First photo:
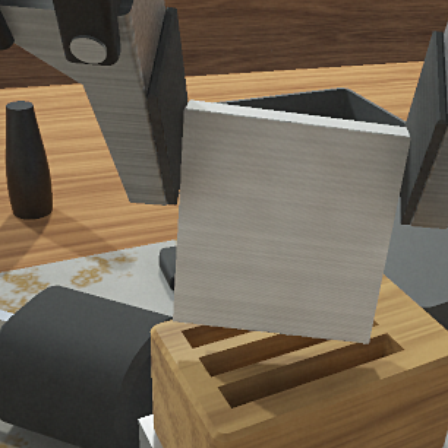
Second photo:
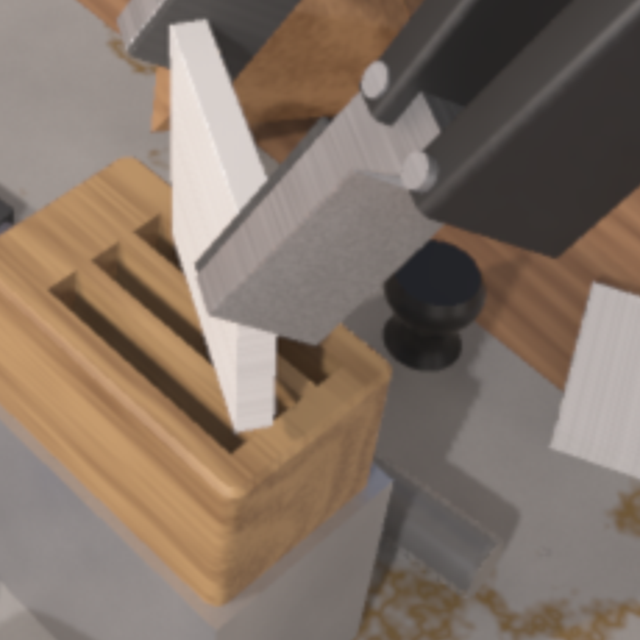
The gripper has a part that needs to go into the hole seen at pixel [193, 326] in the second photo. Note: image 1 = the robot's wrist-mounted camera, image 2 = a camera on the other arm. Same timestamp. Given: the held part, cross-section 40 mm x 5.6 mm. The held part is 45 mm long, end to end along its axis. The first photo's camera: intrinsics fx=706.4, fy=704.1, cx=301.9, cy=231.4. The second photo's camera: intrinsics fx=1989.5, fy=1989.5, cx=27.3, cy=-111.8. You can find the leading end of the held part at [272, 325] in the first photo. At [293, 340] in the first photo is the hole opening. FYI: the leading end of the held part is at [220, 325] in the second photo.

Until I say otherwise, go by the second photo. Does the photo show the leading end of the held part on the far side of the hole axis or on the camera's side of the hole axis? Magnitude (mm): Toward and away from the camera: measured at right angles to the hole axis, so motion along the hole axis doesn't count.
4 mm to the camera's side
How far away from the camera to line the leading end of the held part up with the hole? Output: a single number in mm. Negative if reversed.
4
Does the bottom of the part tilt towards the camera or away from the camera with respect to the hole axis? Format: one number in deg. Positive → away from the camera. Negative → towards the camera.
-1
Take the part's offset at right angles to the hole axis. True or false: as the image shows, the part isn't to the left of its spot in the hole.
True
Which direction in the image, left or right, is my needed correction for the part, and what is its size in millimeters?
Left, 4 mm
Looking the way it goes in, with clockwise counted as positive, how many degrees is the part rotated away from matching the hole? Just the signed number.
+31
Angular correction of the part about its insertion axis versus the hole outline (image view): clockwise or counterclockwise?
counterclockwise
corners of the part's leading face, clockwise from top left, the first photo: [177, 307], [366, 329], [368, 344], [172, 322]
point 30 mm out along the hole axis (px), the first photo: [304, 218]
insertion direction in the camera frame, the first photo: [-0.08, 0.86, 0.50]
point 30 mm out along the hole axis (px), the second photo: [208, 196]
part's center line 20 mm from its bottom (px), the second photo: [221, 235]
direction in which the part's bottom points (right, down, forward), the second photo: [0.05, 0.80, 0.60]
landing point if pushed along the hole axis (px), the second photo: [217, 348]
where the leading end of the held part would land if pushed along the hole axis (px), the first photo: [270, 346]
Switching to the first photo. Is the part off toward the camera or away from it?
toward
